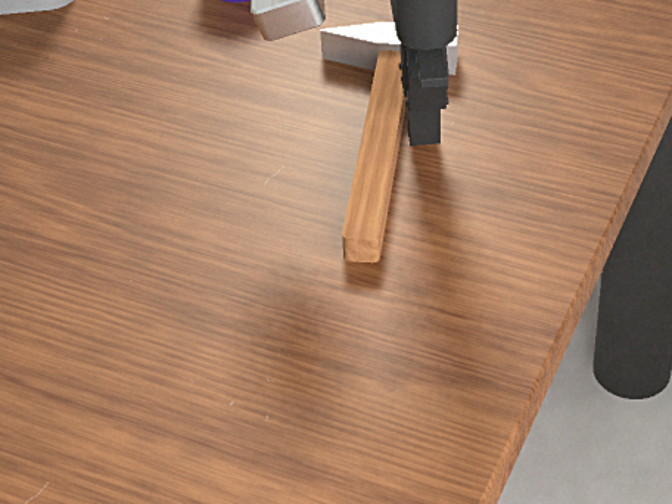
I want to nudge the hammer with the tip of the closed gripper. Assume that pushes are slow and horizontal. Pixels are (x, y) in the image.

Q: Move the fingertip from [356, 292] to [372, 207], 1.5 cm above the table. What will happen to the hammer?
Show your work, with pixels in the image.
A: In the image, it goes mostly up.
The center of mass is at [399, 58].
The push's line passes through the center of mass.
Pushing up, through the center of mass, slides it with almost no turn.
Answer: It slides along with almost no turn.
